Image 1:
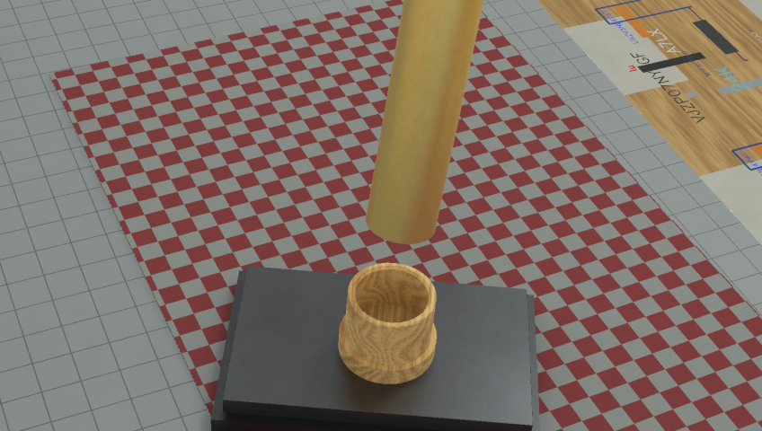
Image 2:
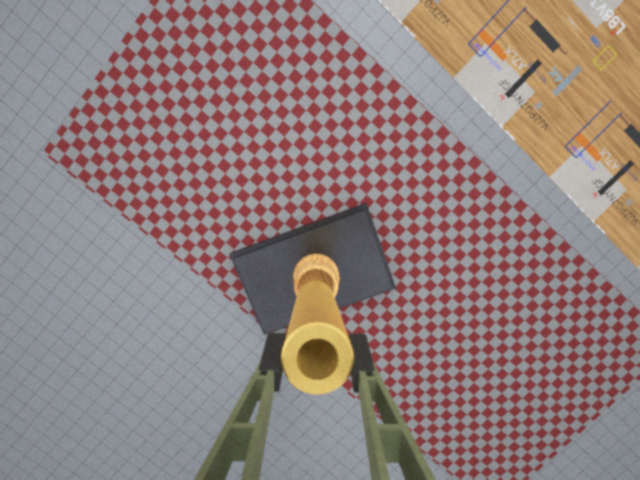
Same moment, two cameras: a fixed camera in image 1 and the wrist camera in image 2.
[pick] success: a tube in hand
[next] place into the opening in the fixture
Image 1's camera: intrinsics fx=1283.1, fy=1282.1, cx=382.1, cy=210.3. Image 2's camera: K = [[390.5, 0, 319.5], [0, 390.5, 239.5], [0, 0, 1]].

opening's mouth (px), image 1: (392, 293)
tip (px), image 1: (400, 223)
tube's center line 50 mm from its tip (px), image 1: (426, 91)
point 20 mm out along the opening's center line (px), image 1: (396, 252)
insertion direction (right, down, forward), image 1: [-0.07, 0.73, 0.68]
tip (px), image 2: (315, 299)
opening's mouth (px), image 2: (316, 286)
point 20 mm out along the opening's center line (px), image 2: (315, 296)
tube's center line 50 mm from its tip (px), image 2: (315, 315)
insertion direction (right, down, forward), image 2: [0.00, -0.19, 0.98]
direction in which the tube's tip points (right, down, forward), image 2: [-0.02, -0.01, 1.00]
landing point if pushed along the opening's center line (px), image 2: (315, 284)
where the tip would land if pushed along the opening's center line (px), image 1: (393, 289)

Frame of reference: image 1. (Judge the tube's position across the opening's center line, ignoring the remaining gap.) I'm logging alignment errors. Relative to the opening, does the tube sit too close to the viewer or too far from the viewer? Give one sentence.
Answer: It sits too far from the viewer.

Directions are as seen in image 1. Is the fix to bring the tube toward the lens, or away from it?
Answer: Toward the lens, 2.0 mm.

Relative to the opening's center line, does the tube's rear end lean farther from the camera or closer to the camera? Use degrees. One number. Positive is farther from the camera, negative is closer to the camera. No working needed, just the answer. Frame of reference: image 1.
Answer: 10

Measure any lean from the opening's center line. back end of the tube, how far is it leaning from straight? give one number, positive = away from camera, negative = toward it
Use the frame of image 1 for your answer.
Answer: +10°

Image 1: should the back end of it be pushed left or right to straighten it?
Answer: left

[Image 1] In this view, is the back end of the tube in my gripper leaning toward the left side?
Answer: No

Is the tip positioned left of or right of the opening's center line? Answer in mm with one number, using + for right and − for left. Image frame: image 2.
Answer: -0.3

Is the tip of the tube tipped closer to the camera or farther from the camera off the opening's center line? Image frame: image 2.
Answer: farther

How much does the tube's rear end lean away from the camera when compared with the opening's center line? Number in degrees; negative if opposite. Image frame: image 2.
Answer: -11
